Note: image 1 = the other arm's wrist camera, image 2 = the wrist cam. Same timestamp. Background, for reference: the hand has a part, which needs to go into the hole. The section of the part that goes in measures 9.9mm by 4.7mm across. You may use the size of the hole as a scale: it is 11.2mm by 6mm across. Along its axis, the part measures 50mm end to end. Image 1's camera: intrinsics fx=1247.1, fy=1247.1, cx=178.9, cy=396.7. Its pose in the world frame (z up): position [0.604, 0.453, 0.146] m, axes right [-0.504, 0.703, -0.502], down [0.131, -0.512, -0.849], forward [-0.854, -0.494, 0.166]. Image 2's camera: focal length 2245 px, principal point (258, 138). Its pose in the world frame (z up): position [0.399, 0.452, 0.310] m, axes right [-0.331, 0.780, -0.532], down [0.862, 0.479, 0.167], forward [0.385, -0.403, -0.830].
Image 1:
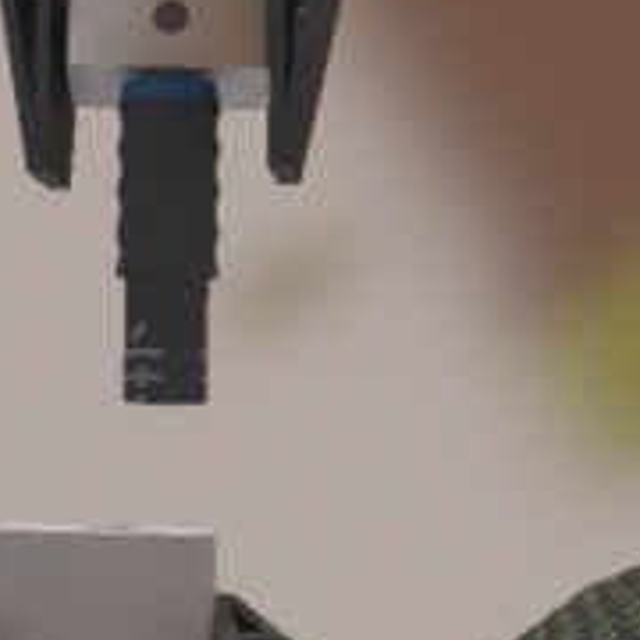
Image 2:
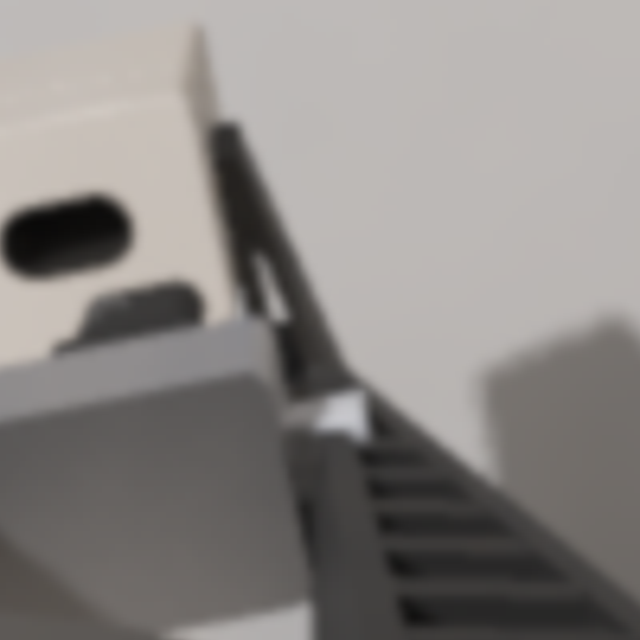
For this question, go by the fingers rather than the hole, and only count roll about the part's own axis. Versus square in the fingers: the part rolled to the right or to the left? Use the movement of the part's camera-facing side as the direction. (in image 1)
right
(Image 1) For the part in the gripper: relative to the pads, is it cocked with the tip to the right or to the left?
right
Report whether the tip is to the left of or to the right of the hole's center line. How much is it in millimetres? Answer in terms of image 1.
right, 7 mm
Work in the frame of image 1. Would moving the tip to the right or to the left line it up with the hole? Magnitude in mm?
left, 7 mm
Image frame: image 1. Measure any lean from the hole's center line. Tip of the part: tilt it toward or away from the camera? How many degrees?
Away, 2°
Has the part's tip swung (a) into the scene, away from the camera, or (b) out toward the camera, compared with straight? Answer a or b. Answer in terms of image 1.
b
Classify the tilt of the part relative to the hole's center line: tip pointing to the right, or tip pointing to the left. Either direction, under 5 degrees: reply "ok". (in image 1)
ok
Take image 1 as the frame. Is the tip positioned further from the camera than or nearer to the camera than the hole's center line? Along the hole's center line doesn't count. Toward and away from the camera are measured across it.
nearer
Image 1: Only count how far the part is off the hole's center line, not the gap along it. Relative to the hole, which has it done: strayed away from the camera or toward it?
toward
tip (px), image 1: (165, 402)
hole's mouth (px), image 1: (104, 528)
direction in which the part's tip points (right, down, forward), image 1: [-0.01, 0.99, -0.11]
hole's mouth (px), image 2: (66, 237)
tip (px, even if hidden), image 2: (145, 313)
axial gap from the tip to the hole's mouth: 15 mm
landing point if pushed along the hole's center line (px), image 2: (153, 267)
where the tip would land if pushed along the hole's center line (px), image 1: (161, 531)
